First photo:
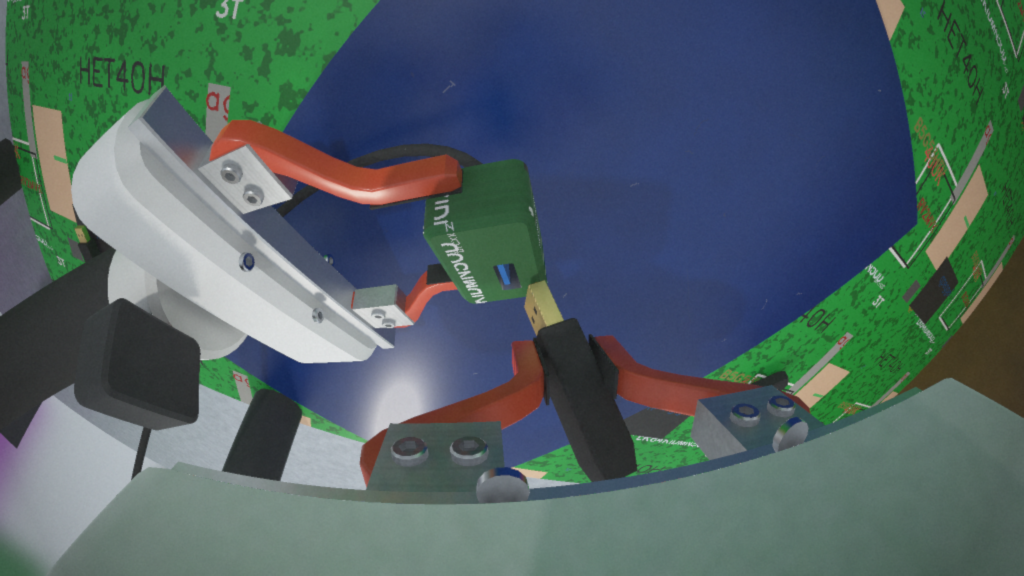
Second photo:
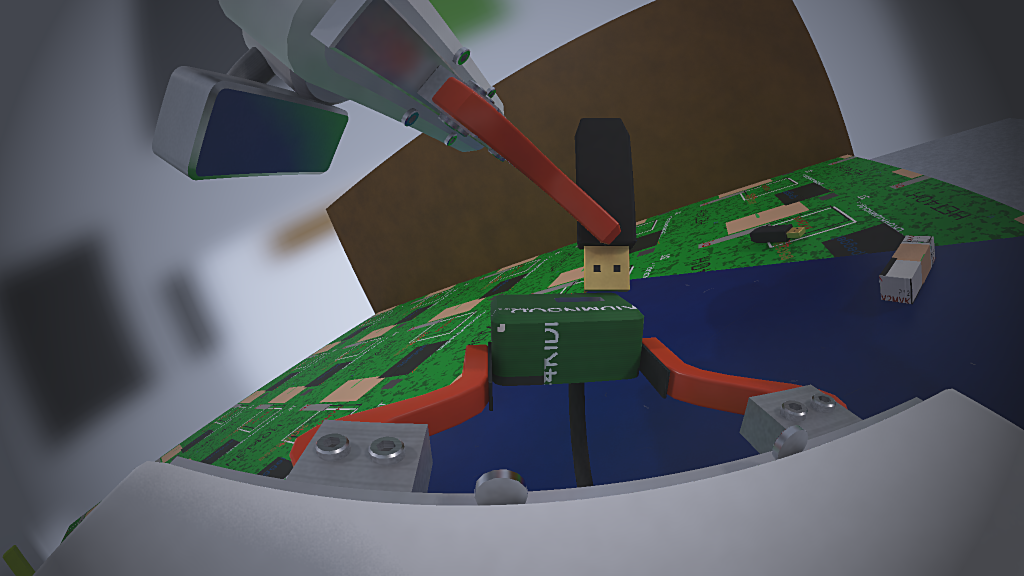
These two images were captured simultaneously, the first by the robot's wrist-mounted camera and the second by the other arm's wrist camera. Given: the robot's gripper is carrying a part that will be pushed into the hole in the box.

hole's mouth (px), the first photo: (507, 277)
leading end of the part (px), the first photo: (534, 293)
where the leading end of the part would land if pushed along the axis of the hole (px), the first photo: (533, 290)
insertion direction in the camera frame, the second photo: [0.01, 0.98, 0.20]
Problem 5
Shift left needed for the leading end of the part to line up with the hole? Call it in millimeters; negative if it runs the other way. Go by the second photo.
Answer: 6.9
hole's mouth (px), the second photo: (579, 299)
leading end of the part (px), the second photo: (606, 291)
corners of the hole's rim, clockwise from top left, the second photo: (553, 297), (600, 296), (605, 301), (556, 302)
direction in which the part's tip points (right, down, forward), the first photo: [-0.35, -0.83, 0.44]
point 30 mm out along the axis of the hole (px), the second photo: (580, 177)
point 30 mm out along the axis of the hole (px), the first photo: (516, 404)
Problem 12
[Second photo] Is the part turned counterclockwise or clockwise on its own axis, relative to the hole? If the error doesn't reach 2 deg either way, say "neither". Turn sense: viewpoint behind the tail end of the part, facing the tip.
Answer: clockwise
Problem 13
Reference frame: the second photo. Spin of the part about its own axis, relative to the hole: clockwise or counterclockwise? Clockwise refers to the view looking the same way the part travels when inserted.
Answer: clockwise
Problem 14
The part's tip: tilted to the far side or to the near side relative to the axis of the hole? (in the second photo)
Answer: near side
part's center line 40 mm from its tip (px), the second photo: (602, 151)
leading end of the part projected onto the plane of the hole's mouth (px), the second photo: (606, 294)
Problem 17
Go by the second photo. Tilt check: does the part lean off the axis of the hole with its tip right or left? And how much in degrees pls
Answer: right, 2 deg
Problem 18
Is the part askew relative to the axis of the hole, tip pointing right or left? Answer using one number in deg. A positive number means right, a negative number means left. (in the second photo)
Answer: 2
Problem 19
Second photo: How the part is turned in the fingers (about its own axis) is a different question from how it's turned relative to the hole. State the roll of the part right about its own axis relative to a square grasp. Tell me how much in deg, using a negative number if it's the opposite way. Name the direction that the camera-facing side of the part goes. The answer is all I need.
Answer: -1
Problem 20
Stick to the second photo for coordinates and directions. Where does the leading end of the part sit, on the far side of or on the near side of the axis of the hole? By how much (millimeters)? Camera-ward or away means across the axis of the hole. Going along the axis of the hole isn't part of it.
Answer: far side, 7.3 mm
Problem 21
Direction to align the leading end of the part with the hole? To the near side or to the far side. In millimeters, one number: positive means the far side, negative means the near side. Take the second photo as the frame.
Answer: -7.3
